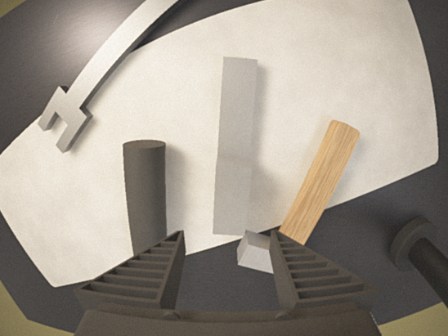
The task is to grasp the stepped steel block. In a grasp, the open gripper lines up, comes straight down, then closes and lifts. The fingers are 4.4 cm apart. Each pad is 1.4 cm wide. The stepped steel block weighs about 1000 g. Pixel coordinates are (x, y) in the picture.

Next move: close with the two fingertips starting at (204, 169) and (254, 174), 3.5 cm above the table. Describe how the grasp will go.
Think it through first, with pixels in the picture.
Way in: clear.
The fingers overlap it by 0.9 cm from their tips.
Width at the pads: 3.1 cm
Once gripped, the pads press on it head-on.
Weight: about 1000 g
Center of mass: (232, 166), 0.1 cm horizontally from the middle of where it's gripped
The pads can hold that.
Answer: It's held firmly, and lifts cleanly.
